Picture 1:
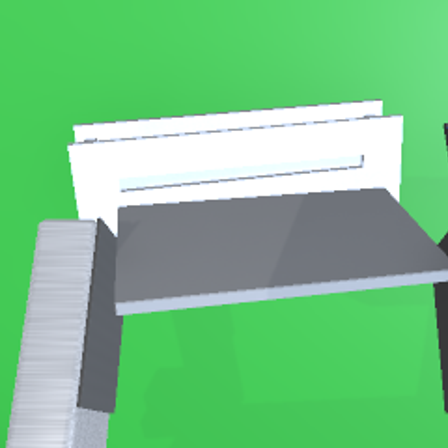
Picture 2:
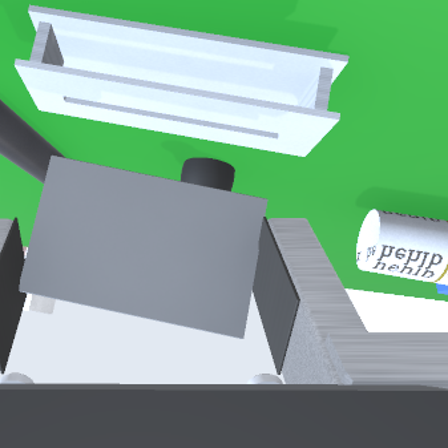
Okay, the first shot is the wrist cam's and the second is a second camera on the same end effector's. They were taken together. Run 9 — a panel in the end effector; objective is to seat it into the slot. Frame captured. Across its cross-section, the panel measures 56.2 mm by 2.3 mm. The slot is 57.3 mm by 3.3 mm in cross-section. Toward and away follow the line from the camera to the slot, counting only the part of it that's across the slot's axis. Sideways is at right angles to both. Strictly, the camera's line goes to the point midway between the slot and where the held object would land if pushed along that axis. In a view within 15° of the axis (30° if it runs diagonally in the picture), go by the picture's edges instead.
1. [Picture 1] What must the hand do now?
Roll the panel 2.3 degrees anticlockwise, as seen from its tail end. Then slide it straight in.
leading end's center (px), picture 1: (256, 201)
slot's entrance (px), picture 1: (245, 173)
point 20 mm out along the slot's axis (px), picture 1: (260, 207)
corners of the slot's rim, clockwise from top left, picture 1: (118, 178), (363, 154), (363, 167), (120, 192)
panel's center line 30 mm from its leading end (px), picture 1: (288, 273)
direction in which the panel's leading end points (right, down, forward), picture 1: [-0.21, -0.37, 0.90]
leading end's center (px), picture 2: (158, 177)
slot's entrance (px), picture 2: (169, 117)
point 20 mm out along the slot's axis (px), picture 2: (155, 190)
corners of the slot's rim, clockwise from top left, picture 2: (62, 96), (281, 133), (277, 138), (65, 101)
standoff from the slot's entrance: 16.6 mm
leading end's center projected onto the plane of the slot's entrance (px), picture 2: (170, 117)
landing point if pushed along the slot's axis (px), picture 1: (244, 172)
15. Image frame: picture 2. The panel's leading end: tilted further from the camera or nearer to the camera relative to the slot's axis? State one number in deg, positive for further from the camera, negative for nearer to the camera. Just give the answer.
0.7
